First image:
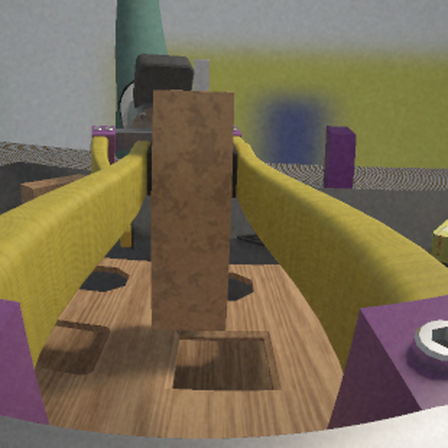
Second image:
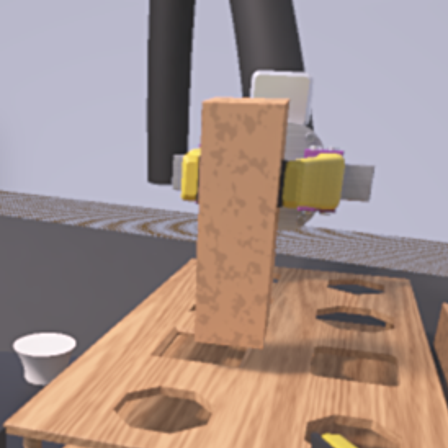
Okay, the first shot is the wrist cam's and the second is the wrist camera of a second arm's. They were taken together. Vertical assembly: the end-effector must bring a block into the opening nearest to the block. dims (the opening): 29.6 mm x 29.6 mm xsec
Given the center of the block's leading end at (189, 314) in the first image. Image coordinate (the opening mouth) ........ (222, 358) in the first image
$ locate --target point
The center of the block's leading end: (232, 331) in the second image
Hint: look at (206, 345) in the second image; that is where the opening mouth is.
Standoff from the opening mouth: 11 mm
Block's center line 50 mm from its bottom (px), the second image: (242, 183)
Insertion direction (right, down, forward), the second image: [-0.03, 0.91, 0.41]

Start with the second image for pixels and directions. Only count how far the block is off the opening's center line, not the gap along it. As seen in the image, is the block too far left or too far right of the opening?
Too far right

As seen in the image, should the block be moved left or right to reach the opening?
Left
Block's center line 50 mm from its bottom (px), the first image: (192, 168)

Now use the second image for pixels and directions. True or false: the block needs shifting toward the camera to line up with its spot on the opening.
False

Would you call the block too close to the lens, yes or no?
Yes

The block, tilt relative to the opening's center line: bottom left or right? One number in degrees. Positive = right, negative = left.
1
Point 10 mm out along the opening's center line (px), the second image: (207, 320)
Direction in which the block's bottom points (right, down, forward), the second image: [-0.01, 0.88, 0.47]
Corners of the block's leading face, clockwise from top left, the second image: (206, 316), (268, 322), (262, 349), (194, 341)

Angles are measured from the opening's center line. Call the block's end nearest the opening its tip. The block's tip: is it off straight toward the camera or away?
Away, by 4°.

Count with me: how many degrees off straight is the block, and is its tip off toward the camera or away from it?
4 degrees, away from the camera.
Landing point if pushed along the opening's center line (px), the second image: (230, 359)
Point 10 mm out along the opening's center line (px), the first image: (223, 333)

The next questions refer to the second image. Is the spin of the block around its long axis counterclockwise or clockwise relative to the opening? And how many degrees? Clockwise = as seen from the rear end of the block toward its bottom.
Counterclockwise, 3°
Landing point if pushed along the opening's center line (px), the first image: (188, 339)

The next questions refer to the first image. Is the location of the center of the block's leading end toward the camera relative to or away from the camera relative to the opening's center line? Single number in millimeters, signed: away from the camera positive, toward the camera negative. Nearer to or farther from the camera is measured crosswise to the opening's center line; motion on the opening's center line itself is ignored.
11

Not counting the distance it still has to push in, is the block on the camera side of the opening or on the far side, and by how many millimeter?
On the far side, 11 mm.
